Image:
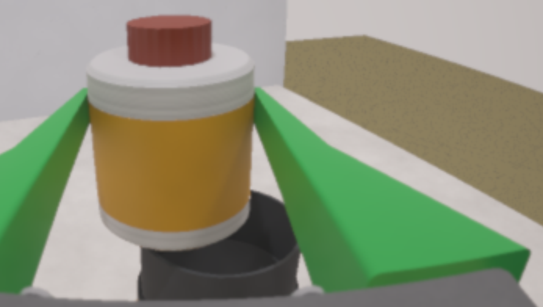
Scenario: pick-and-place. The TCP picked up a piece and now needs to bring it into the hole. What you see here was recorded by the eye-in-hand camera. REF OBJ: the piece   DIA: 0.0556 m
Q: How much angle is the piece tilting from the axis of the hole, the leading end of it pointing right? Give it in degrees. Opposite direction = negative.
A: 1
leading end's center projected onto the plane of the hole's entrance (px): [174, 226]
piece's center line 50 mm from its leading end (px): [170, 80]

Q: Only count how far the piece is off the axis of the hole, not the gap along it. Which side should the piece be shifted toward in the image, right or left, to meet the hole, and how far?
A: Right, 18.0 mm

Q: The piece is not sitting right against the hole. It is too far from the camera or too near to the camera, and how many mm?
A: Too near to the camera, by 1.7 mm.
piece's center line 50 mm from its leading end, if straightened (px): [173, 81]
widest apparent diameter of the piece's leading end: 138 px
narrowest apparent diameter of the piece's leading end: 72 px
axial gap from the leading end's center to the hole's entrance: 7.6 mm
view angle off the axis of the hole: 56°
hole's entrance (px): [221, 225]
